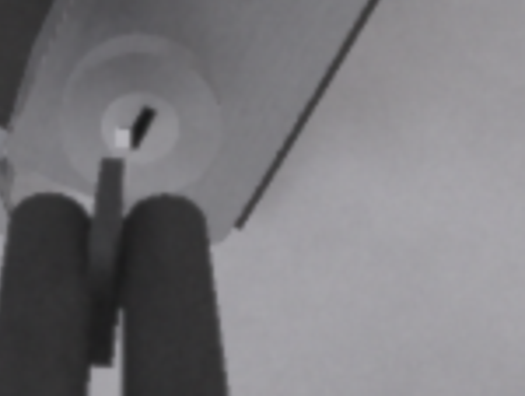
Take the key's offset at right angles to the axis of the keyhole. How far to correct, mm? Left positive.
-3 mm

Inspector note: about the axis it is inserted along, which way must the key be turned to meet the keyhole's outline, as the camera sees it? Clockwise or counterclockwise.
clockwise

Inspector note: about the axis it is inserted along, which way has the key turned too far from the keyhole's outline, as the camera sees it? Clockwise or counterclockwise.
counterclockwise

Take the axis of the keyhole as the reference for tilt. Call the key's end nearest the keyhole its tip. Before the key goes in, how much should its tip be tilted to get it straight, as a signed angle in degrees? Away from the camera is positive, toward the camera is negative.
+1.8°

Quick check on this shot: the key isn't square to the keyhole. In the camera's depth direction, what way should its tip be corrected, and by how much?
Away from the camera, 1.8°

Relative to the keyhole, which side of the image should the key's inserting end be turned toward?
Left
